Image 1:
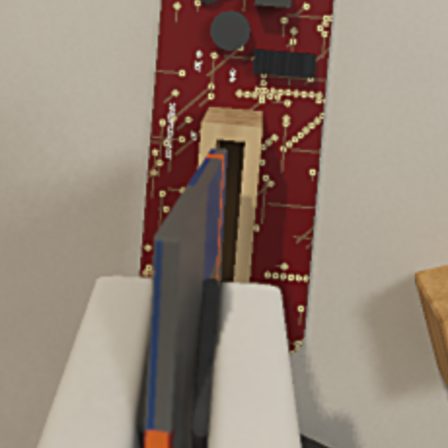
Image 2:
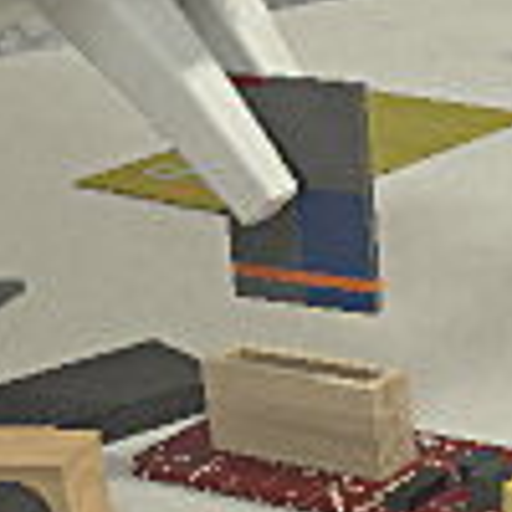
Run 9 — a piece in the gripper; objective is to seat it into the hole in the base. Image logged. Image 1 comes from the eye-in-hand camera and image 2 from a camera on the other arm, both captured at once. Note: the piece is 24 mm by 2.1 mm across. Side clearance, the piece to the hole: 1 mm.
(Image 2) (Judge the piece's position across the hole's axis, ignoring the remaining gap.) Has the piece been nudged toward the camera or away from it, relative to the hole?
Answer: Toward it

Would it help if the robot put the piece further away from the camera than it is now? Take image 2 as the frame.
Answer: Yes

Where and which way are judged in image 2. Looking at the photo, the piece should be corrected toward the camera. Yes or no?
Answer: No

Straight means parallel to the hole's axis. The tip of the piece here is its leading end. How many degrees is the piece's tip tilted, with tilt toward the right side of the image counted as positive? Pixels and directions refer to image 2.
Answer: -2°

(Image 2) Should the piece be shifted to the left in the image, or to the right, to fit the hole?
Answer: It should be shifted to the left.

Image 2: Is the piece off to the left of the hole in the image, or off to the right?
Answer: It's off to the right.

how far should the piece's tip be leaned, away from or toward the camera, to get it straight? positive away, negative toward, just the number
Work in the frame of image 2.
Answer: +3°

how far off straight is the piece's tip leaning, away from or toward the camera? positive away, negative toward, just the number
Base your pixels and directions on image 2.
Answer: -3°
